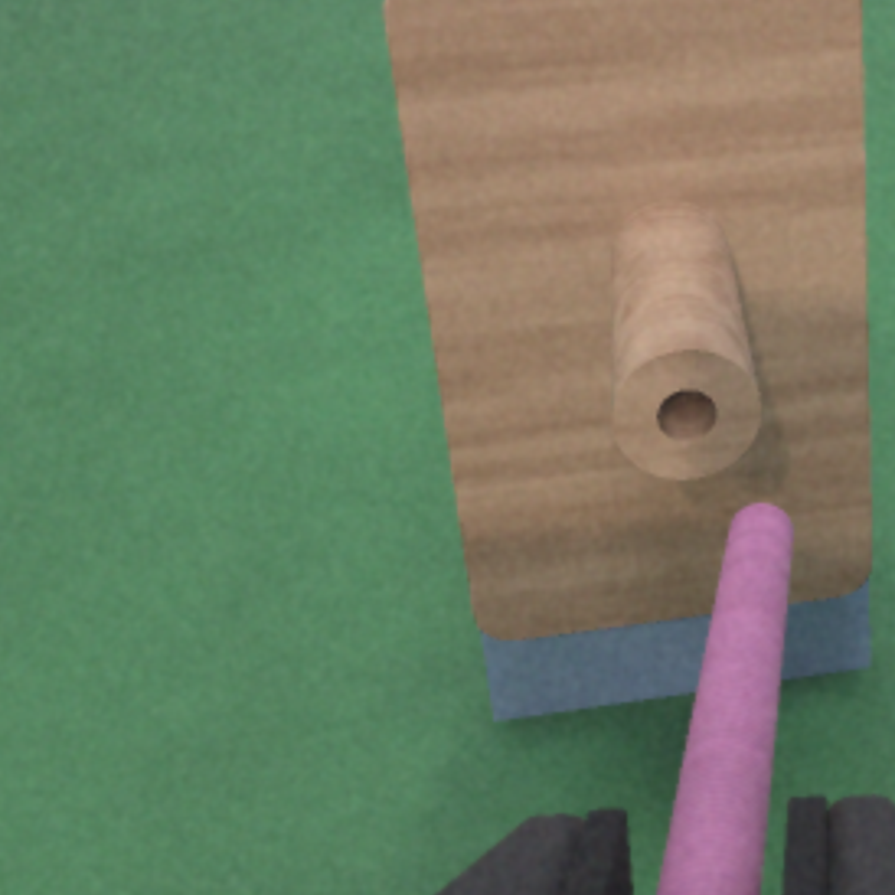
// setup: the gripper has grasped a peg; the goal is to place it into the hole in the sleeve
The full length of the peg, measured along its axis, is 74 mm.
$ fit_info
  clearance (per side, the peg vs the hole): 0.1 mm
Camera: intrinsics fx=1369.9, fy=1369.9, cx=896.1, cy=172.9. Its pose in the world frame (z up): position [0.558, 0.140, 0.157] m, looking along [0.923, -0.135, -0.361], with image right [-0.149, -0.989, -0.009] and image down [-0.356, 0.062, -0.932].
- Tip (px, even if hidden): (761, 530)
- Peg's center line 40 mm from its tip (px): (723, 796)
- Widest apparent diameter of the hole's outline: 60 px
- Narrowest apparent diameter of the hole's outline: 51 px
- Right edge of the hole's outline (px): (716, 411)
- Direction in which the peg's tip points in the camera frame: [-0.03, -0.17, 0.98]
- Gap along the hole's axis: 18.1 mm
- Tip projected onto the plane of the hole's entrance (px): (743, 428)
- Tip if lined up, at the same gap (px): (697, 517)
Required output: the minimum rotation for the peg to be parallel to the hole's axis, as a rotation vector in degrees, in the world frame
[1, -11, 9]
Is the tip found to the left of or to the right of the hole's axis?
Right
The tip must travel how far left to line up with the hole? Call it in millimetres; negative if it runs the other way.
5.6
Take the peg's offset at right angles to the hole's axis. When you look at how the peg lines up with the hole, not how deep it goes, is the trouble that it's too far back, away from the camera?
Yes
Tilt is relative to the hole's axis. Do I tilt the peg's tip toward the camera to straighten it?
Yes.
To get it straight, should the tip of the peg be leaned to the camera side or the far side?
Lean it 11.9° to the camera side.
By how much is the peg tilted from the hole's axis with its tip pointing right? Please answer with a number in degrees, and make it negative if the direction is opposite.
8.1
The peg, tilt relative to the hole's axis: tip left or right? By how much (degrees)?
Right, 8.1°
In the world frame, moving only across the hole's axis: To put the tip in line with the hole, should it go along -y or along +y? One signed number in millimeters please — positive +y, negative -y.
5.8
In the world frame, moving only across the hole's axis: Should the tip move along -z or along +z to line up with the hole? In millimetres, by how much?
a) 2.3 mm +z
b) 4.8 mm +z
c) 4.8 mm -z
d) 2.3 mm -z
a
